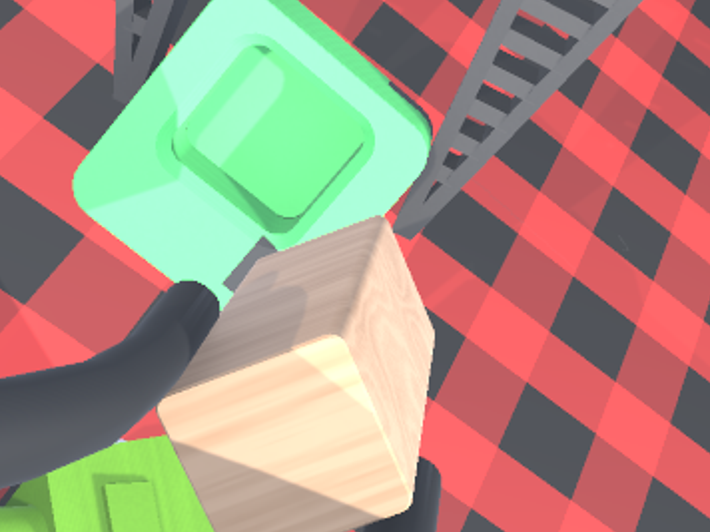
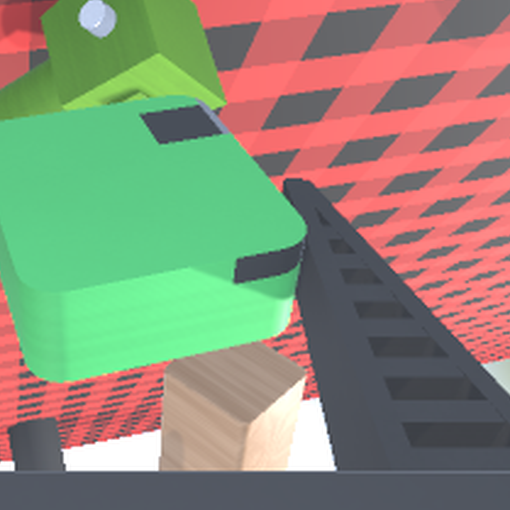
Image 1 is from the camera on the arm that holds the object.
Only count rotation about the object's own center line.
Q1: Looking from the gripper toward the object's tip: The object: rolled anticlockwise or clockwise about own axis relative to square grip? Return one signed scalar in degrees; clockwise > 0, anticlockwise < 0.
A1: 28
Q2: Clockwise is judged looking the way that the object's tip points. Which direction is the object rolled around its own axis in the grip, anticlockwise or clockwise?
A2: clockwise
